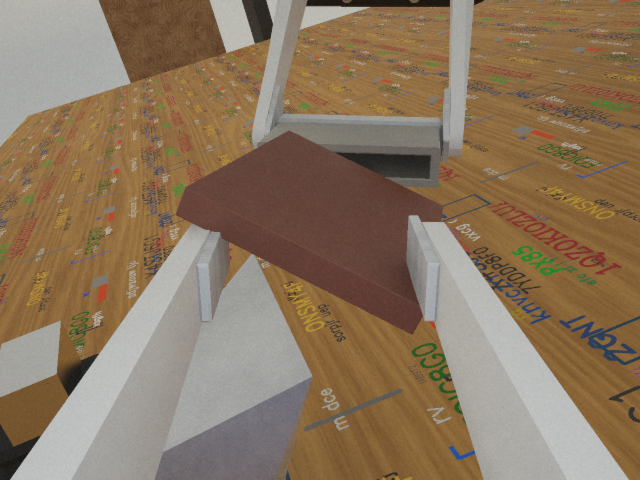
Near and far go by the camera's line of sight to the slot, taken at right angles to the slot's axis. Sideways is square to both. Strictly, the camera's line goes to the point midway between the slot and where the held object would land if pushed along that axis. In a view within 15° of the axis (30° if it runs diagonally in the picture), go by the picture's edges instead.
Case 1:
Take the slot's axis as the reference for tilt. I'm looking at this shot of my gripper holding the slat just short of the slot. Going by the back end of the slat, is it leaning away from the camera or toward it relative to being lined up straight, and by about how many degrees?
Toward the camera, 2°
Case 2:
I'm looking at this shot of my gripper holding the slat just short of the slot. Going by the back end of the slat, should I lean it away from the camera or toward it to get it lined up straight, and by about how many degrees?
Away from the camera, 2°
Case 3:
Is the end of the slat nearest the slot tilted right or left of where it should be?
right
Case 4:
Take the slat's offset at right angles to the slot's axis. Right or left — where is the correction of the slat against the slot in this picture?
Left
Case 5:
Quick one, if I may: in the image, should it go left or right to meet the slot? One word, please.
left
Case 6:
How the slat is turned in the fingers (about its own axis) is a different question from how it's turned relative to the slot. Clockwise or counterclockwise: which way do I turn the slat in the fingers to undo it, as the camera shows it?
counterclockwise
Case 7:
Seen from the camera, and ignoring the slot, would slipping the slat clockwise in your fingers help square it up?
No
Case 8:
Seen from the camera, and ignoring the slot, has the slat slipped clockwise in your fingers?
Yes
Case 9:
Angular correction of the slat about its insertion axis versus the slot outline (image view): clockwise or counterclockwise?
counterclockwise
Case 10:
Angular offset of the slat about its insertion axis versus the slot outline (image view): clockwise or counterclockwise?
clockwise
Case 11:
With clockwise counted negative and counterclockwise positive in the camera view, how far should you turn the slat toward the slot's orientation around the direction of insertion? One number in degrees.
+23°
